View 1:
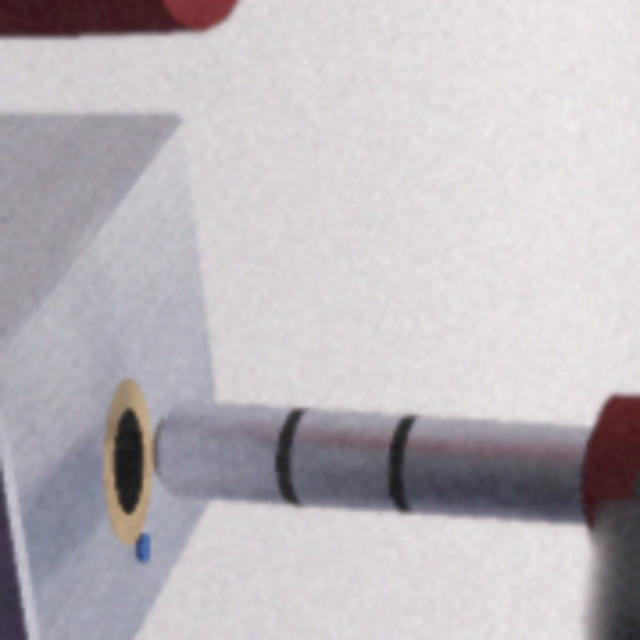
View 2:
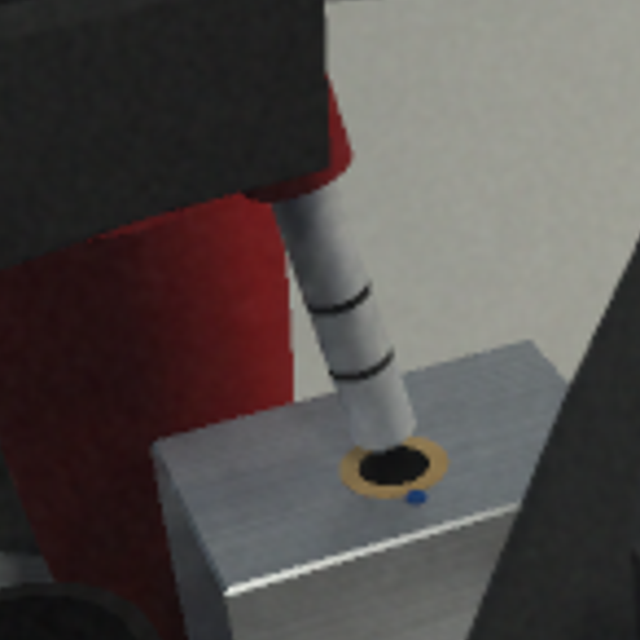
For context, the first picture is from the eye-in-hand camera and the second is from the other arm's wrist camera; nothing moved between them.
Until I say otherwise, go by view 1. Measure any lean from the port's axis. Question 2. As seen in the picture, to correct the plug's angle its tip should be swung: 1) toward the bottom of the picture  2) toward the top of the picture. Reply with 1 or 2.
1
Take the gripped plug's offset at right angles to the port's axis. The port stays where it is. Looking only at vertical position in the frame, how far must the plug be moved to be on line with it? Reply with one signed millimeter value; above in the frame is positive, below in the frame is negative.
-0.9 mm
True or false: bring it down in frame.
True
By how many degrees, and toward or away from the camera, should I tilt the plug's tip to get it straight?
11 degrees, toward the camera.
